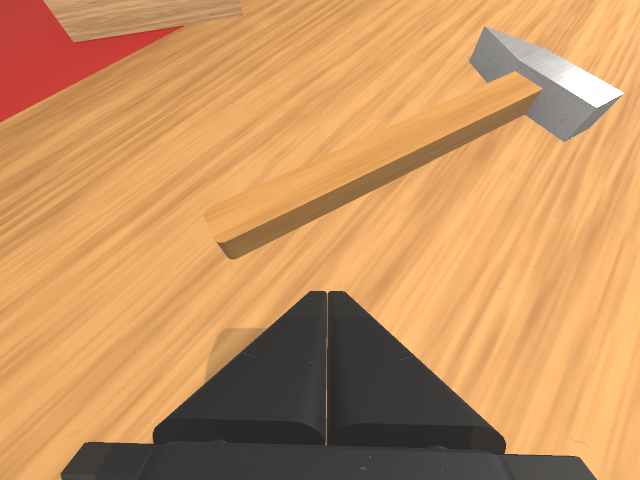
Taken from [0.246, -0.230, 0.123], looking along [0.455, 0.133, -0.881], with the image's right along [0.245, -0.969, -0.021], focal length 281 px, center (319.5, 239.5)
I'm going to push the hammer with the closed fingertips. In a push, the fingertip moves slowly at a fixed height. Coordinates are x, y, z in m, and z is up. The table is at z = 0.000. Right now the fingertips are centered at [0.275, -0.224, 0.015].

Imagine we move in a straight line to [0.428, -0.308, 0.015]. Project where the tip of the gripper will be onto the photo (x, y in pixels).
[524, 91]

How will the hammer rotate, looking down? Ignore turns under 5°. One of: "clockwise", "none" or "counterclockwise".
clockwise

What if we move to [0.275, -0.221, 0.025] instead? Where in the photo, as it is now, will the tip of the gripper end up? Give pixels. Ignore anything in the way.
[319, 293]

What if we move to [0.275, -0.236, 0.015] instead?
[358, 310]

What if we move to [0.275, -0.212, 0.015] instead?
[298, 296]
